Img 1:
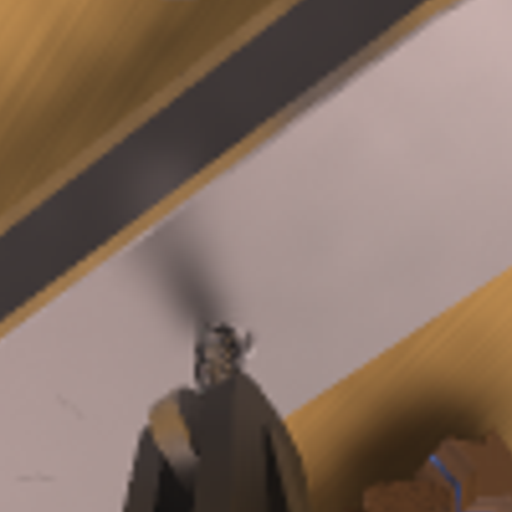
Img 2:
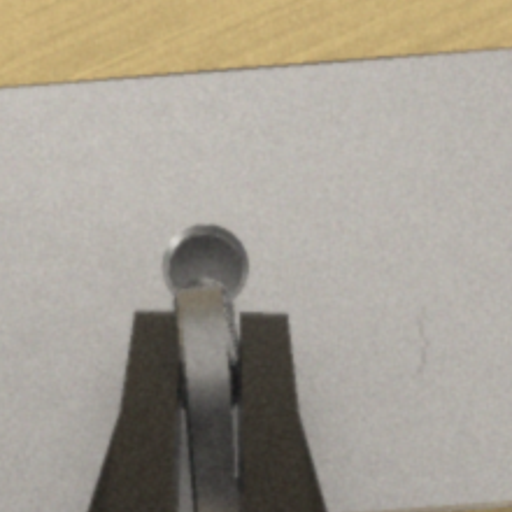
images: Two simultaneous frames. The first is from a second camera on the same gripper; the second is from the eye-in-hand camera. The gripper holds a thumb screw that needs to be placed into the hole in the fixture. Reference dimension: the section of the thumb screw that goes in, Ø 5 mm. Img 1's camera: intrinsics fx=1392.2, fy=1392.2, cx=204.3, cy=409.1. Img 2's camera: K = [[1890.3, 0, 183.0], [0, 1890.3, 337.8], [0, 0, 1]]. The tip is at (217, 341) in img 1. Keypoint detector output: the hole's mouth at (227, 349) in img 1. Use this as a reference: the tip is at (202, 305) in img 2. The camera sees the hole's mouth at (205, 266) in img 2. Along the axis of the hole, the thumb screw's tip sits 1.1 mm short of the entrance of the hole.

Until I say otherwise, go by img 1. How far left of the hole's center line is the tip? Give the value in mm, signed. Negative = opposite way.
0.8
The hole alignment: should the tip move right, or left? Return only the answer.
right
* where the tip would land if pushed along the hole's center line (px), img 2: (203, 307)
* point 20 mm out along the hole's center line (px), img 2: (205, 225)
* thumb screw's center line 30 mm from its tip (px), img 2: (211, 444)
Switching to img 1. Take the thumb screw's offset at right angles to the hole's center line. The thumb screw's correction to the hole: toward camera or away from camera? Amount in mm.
Away from camera, 3.2 mm.
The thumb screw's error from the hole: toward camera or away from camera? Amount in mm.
Toward camera, 3.2 mm.
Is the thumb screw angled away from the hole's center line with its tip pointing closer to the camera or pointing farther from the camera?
farther
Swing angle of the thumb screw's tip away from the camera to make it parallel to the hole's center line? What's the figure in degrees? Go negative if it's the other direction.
-24
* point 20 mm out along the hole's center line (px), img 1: (283, 492)
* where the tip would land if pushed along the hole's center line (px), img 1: (214, 334)
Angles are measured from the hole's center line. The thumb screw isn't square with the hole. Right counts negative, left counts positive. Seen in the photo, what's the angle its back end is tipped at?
8°
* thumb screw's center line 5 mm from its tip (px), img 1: (218, 364)
